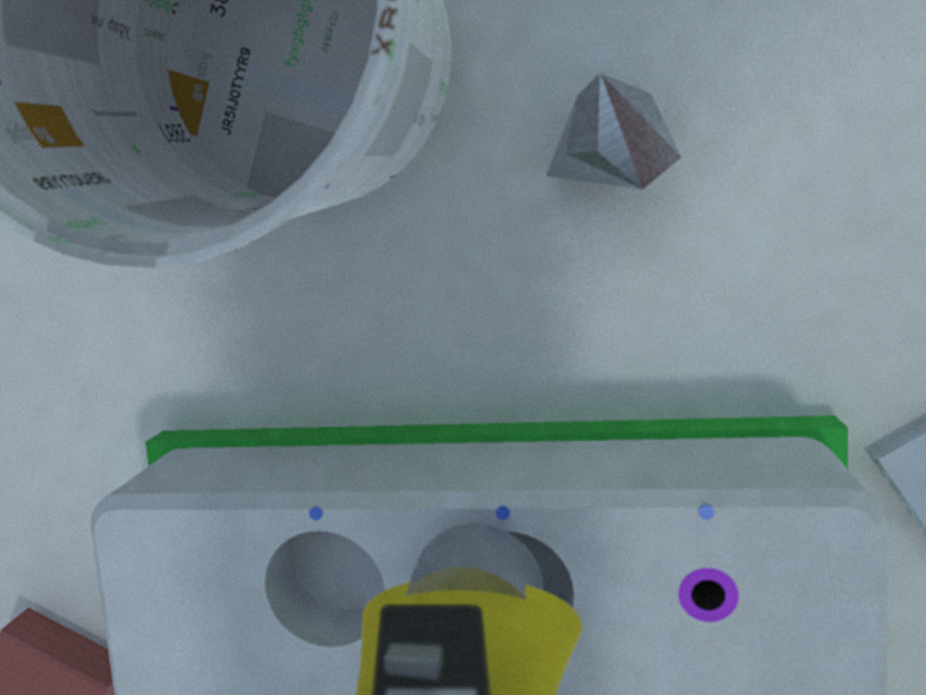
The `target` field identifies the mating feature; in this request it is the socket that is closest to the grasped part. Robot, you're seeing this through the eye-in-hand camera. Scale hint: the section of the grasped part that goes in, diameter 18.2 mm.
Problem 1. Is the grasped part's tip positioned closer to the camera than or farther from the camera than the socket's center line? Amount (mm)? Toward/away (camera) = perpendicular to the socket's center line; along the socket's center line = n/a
Closer, 1.4 mm
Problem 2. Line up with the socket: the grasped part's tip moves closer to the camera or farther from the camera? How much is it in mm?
Farther, 1.4 mm
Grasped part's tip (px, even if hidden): [478, 582]
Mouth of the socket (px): [508, 592]
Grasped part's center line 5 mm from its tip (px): [474, 599]
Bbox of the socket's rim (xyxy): [444, 531, 573, 651]
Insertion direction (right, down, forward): [0.17, -0.17, 0.97]
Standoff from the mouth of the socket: 1.8 mm
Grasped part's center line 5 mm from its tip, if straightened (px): [474, 599]
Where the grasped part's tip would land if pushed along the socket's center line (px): [480, 576]
